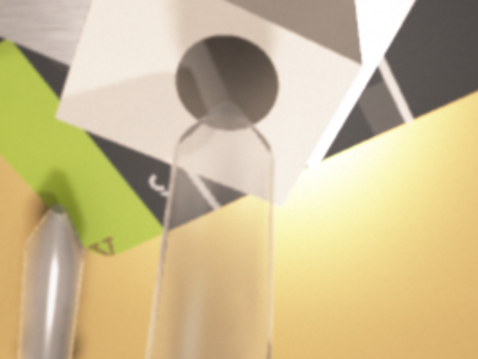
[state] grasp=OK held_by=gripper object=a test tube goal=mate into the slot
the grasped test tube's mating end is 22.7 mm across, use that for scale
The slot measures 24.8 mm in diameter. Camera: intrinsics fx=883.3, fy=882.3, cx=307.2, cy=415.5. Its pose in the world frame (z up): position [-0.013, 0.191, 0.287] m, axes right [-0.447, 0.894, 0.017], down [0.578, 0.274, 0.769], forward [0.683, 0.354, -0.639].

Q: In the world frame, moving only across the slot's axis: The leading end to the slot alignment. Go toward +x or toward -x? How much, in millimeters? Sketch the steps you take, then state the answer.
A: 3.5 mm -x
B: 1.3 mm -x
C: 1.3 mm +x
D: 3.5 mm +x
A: Move to the right ≈ -0.6 mm, along [-0.32, 0.95, 0.00]
Move further from the camera ≈ -3.9 mm, along [0.95, 0.32, 0.00]
x: -0.6 × -0.32 + -3.9 × 0.95 = -3.5 mm
=> A

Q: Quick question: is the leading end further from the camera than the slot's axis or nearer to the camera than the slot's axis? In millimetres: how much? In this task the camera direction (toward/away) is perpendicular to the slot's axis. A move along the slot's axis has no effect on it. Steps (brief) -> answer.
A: Leading end at (228, 112), slot at (227, 84)
Gap along the axis ≈ 5.7 mm
Pushed straight in, it lands at (228, 99)
Its miss has a component of 14.8 px further from the camera
Scale that way ≈ 3.8 px/mm
Offset = 14.8 / 3.8 = 3.9 mm
=> further, 3.9 mm

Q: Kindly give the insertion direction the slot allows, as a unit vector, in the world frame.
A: [0.00, 0.00, -1.00]

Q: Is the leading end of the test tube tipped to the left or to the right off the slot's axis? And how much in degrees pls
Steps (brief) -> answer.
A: Leading end at (228, 112)
50 mm back along its center line: (217, 248)
If it were straight, that would be at (217, 248)
The difference has a component of 0.0 px to the right
At about 4.98 px/mm, that's 0.0 / 4.98 = 0.0 mm
Its rear end leans asin(0.0 / 50) = 0° that way
=> 0 degrees

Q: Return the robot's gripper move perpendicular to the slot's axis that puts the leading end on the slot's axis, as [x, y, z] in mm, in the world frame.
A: [-3.5, -1.9, 0.0]
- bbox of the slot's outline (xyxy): [175, 34, 279, 130]
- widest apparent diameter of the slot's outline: 105 px
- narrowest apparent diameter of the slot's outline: 95 px
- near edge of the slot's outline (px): (231, 35)
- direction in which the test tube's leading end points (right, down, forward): [-0.02, -0.77, 0.64]
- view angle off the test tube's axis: 31 degrees
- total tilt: 0 degrees
